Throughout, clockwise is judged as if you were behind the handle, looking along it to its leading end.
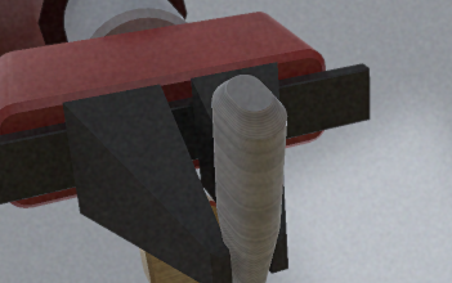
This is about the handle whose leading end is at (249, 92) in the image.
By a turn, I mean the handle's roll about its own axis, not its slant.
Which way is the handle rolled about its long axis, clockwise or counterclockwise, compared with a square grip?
Clockwise
